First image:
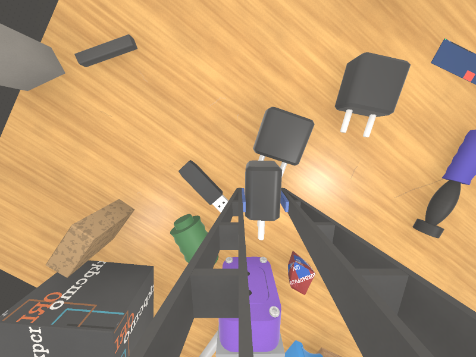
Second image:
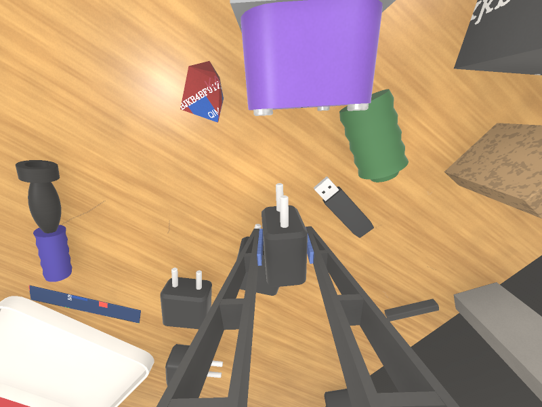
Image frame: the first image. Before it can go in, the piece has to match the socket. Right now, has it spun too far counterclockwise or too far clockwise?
clockwise
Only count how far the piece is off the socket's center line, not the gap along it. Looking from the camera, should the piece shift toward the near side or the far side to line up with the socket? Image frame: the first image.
Near side
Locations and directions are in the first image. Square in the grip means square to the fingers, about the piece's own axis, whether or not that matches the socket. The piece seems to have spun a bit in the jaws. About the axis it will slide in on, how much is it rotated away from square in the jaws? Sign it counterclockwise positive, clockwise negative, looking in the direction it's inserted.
-5°
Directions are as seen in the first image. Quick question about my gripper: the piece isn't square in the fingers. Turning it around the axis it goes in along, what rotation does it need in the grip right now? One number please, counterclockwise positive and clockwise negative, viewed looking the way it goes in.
5°
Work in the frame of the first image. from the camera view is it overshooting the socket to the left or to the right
to the right
